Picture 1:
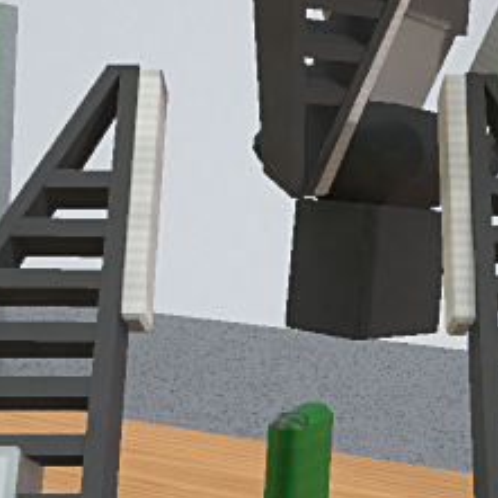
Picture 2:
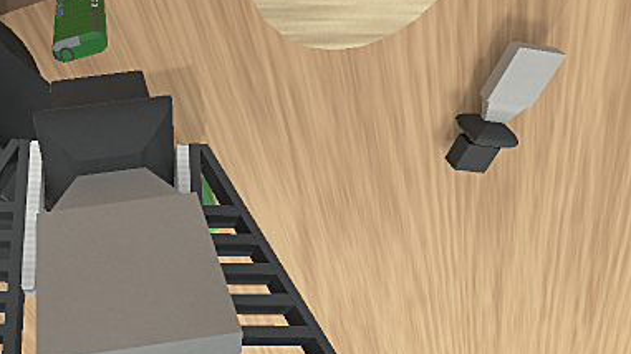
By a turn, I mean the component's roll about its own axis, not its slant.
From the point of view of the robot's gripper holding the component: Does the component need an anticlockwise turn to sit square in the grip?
No
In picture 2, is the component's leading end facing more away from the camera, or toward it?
Away
